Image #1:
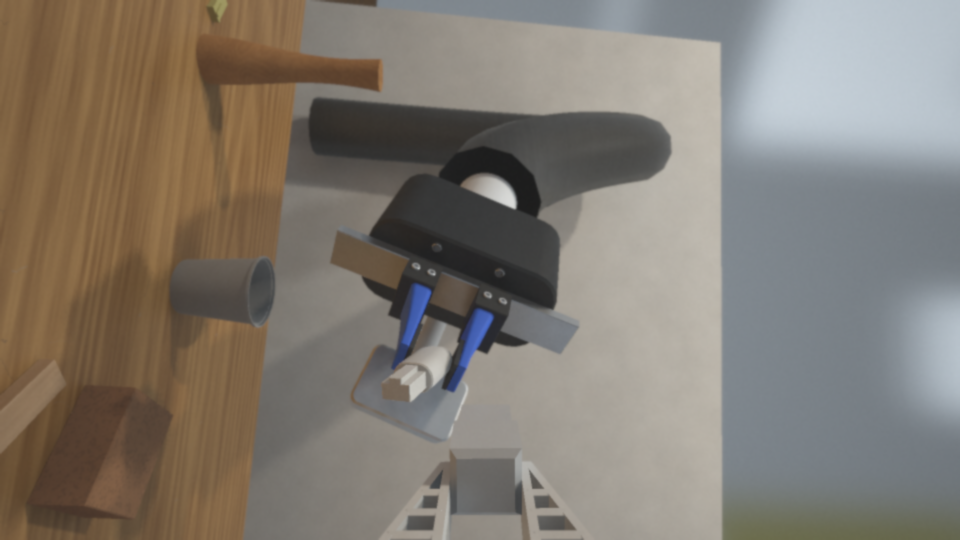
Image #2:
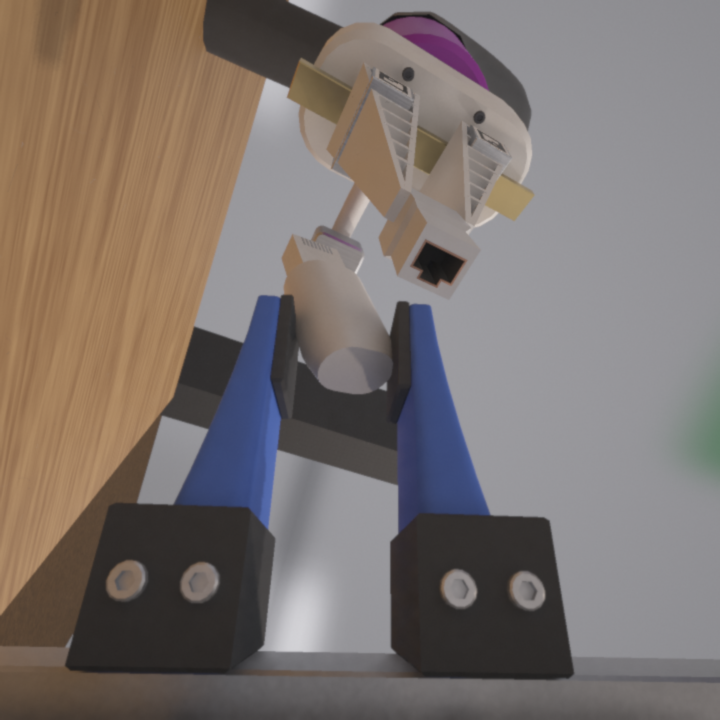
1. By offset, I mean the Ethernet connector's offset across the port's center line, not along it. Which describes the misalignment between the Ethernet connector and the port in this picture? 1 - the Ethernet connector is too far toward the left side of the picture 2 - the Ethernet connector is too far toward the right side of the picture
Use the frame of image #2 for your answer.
1

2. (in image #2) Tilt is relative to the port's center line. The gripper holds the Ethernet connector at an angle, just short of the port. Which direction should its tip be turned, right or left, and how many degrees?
Right, 10.1 degrees

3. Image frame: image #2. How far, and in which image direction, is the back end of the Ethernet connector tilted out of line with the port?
10.1° to the right

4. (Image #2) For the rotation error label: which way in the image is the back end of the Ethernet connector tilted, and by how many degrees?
Right, 10.1°

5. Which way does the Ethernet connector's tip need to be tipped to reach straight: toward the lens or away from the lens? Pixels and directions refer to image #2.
Away from the lens, by 13.9°.

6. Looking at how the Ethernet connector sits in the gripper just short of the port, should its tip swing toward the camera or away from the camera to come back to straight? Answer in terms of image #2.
Its tip should swing 13.9° away from the camera.

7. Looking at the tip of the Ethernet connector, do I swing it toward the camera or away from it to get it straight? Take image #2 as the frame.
Away

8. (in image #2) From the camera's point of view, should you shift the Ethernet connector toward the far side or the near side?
The far side
